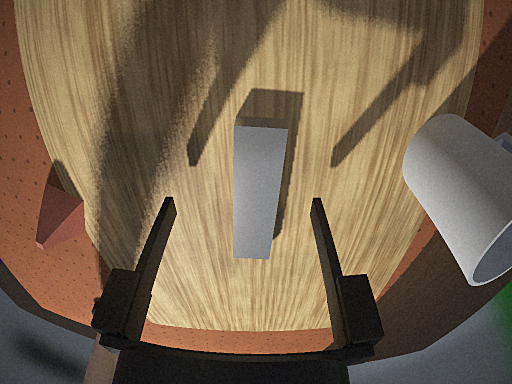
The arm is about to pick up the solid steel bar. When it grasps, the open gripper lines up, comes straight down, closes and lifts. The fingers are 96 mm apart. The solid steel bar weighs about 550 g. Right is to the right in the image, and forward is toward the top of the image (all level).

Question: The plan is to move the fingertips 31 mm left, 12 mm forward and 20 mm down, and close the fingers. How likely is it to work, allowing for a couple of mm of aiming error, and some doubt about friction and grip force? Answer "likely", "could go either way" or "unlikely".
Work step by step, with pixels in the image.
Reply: Open fingertips: [143, 175] and [266, 175]
Their height above the table: 4 mm
Way in: a finger hits the solid steel bar at [273, 177].
Answer: unlikely

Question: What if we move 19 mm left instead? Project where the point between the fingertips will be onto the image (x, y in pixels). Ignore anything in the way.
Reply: [214, 205]
